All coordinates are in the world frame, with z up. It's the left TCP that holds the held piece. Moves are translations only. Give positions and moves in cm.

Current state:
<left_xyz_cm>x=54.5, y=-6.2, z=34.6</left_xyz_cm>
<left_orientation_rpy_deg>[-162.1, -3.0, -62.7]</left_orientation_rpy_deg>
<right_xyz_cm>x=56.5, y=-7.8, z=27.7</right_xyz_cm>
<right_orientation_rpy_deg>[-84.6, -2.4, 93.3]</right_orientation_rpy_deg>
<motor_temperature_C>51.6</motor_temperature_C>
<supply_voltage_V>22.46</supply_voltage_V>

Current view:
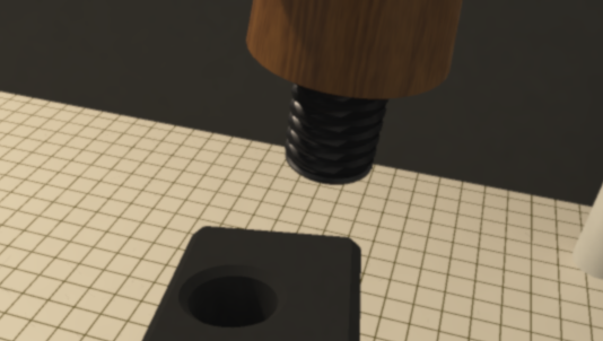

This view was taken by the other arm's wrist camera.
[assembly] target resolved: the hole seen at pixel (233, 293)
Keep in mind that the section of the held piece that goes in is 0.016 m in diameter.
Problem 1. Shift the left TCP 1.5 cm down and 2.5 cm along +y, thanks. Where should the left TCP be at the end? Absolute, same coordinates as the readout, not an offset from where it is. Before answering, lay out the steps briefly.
Now at x=54.5, y=-6.2, z=34.6
Move by x=0.0, y=2.5, z=-1.5
x: 54.5 + 0.0 = 54.5
y: -6.2 + 2.5 = -3.7
z: 34.6 - 1.5 = 33.1
Answer: x=54.5, y=-3.7, z=33.1

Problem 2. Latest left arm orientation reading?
[-162.1, -3.0, -62.7]
